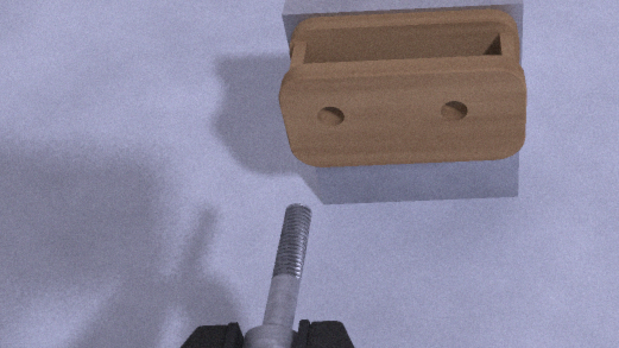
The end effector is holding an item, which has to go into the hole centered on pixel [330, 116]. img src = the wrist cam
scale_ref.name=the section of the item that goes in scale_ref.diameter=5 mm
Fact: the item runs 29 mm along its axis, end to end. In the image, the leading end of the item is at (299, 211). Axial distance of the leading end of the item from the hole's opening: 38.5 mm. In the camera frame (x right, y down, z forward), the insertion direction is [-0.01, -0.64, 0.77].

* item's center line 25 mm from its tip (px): (275, 337)
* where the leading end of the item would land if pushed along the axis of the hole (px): (321, 75)
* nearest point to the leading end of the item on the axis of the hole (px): (312, 253)

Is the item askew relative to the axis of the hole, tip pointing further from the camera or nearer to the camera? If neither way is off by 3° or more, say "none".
none

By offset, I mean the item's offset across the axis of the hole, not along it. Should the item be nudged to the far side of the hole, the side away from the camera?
Yes
